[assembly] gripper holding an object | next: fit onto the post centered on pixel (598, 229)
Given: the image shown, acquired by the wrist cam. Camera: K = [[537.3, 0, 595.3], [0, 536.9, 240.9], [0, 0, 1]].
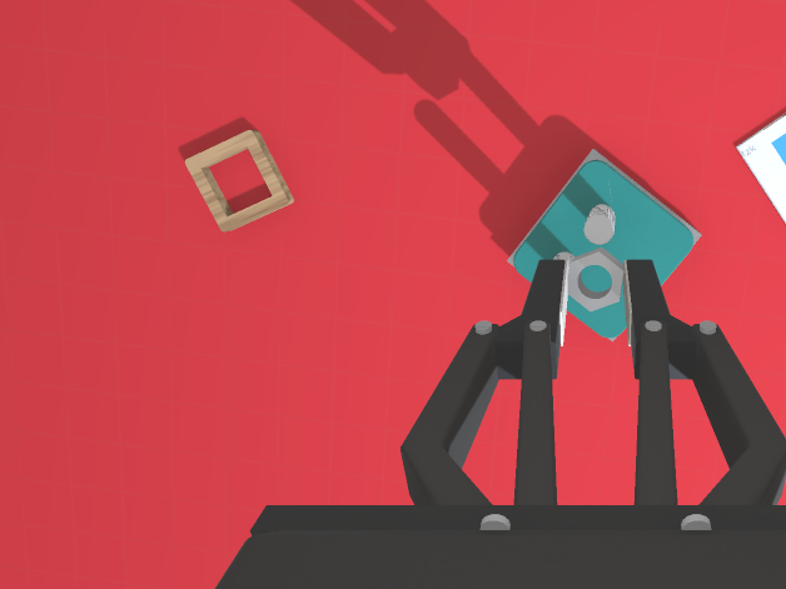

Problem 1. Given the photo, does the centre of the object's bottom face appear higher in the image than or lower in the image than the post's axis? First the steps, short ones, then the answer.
Leading end at (597, 275), post at (598, 229)
Gap along the axis ≈ 8.0 mm
Pushed straight on, it lands at (598, 271)
Its miss has a component of 41.1 px toward the bottom of the picture
Scale that way ≈ 2.55 px/mm
Offset = 41.1 / 2.55 = 16.1 mm
=> Lower

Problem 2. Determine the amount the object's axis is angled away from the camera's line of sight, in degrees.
14

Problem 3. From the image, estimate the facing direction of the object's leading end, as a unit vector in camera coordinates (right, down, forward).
[0.11, -0.15, 0.98]

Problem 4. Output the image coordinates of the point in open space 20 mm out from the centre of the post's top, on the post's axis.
(596, 238)
